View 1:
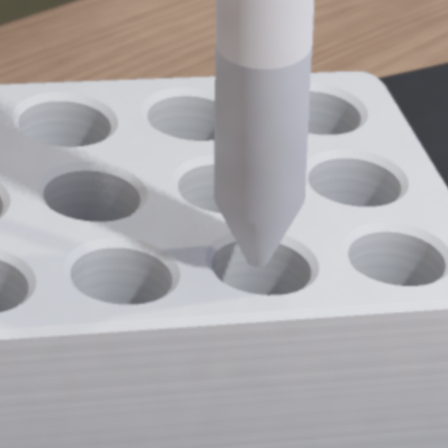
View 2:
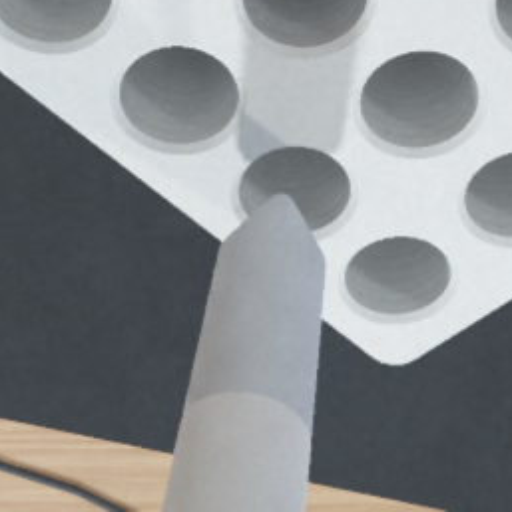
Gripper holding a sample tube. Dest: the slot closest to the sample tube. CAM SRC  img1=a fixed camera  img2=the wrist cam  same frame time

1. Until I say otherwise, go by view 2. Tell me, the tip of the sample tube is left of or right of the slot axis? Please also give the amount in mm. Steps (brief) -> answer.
Tip at (281, 203), slot at (294, 196)
Gap along the axis ≈ 2.4 mm
Pushed straight in, it lands at (280, 196)
Its miss has a component of 14.0 px left
Scale that way ≈ 4.65 px/mm
Offset = 14.0 / 4.65 = 3.0 mm
=> left, 3.0 mm
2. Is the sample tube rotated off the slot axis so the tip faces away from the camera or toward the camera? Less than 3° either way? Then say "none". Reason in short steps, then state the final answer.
If it were straight, the sample tube would be seen about 40° from end-on
It's seen about 38° from end-on
Its rear end leans 40 - 38 = 2° toward the camera, so its tip points away from the camera
=> none
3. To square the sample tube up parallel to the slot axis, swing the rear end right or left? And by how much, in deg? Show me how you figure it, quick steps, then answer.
Tip at (281, 203)
50 mm back along its center line: (253, 381)
If it were straight, that would be at (286, 391)
The difference has a component of 32.5 px left
At about 5.76 px/mm, that's 32.5 / 5.76 = 5.6 mm
Its rear end leans asin(5.6 / 50) = 6° that way, so its tip points right
=> right, 6°
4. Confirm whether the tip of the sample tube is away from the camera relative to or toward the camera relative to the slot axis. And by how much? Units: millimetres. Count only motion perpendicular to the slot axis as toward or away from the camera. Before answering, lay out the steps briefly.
View 2: tip at (281, 203), slot at (294, 196)
View 1: tip at (257, 259), slot at (262, 262)
Let g be the gap along the axis, d the offset away from view 2's camera, and s the offset to the right in view 2
s ≈ -3.0 mm
In view 2 it looks 1.4 mm out along the axis: 0.64 g + 0.77 d + 0.01 s = 1.4
In view 1 it looks 0.4 mm out along the axis: 0.83 g - 0.2 d + 0.52 s = 0.4
Solving: g = 2.3 mm, d = -0.1 mm
=> toward, 0.1 mm
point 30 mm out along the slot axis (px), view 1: (277, 157)
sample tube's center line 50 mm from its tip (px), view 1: (262, 87)
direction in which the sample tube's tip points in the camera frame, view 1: [-0.01, 0.80, 0.60]
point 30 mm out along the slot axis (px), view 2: (299, 297)
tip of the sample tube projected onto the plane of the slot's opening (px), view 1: (256, 267)
